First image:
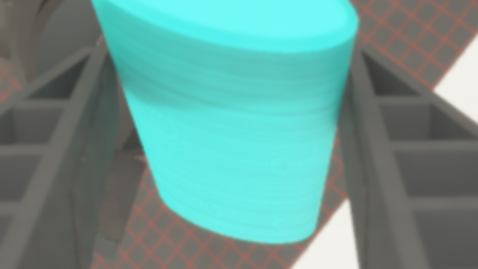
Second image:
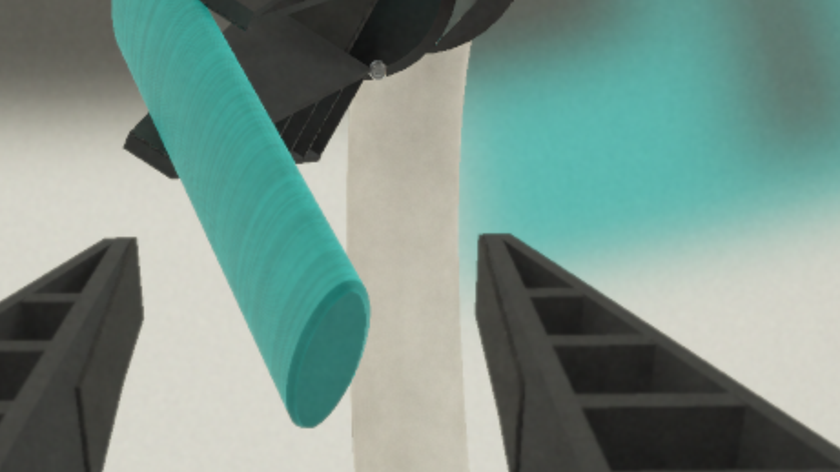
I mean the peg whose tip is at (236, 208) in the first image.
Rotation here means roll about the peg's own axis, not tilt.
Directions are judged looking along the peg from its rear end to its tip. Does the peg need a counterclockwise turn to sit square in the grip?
yes

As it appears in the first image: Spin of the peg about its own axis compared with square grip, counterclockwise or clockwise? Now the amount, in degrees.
16° clockwise

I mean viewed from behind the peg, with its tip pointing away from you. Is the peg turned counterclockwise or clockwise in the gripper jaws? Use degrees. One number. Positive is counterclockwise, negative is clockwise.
-16

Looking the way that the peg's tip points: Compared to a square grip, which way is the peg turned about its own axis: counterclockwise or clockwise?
clockwise

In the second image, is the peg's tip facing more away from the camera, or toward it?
toward
